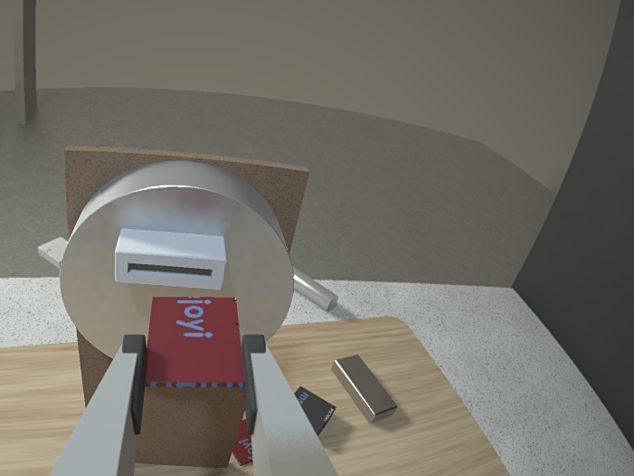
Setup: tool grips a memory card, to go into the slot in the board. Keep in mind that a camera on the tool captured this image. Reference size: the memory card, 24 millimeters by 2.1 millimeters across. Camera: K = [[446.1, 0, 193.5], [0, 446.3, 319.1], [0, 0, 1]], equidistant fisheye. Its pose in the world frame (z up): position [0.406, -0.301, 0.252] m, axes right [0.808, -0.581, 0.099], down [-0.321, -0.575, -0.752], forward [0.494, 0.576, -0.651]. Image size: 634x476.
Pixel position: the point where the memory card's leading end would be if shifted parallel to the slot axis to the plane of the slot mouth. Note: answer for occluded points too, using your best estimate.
(194, 278)

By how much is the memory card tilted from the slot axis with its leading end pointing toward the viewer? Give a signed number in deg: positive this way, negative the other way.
1

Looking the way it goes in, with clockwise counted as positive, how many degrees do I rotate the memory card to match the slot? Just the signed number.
+6

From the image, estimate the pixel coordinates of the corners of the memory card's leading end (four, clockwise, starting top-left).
(152, 296), (235, 296), (235, 302), (153, 302)

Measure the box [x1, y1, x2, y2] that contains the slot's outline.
[127, 262, 212, 279]

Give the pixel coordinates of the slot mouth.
(169, 271)

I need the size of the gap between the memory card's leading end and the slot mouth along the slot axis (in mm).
10.2 mm

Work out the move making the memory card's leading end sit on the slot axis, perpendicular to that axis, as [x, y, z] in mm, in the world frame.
[-6.3, 4.5, 2.0]

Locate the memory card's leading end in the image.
(194, 299)

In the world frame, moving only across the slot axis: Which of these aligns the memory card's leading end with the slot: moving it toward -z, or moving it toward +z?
+z

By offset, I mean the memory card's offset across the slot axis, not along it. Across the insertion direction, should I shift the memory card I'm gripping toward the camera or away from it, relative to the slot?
I should shift it toward the camera.

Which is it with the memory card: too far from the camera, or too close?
Too far from the camera, 2.4 mm.

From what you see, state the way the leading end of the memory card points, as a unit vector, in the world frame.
[0.59, 0.81, 0.01]

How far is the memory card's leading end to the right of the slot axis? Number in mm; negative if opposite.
7.6

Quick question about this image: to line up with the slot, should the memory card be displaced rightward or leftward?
It should be displaced leftward.

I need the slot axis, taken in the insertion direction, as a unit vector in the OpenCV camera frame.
[0.00, -0.65, 0.76]

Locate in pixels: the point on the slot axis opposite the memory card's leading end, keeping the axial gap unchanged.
(168, 291)

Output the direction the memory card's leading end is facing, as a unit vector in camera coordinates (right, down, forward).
[0.00, -0.66, 0.75]
